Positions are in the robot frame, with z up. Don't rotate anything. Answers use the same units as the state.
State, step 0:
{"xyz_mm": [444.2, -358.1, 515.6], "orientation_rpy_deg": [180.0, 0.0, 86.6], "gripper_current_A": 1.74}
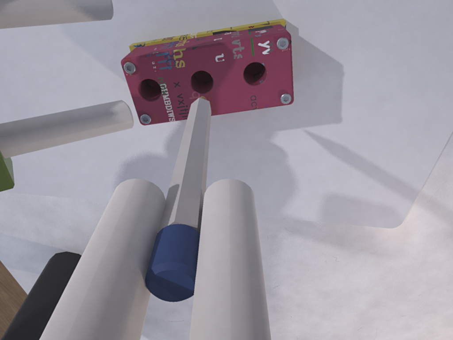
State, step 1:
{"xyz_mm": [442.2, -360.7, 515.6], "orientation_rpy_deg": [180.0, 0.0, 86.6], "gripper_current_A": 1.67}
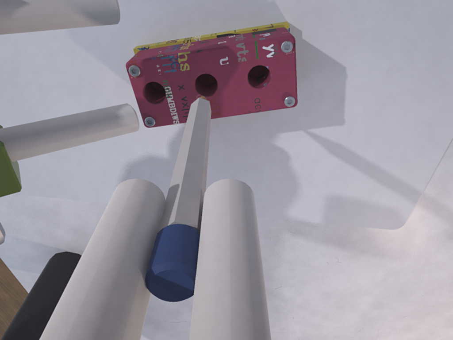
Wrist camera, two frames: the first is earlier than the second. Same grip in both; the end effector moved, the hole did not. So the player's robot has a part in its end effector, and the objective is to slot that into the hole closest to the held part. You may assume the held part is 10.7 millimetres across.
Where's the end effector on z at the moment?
515.6
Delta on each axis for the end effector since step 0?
[-2.0, -2.6, 0.0]
